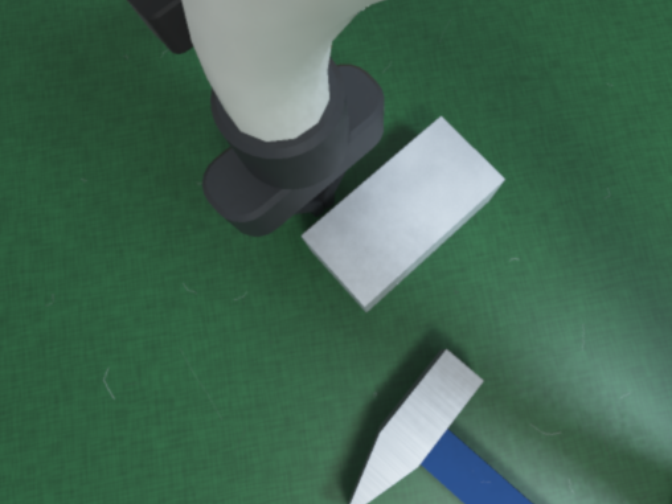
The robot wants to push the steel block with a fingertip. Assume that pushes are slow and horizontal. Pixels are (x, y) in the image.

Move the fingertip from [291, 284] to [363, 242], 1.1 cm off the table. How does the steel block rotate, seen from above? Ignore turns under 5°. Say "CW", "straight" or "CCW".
straight

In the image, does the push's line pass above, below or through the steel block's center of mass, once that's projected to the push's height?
Through it

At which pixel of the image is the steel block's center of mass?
[402, 216]
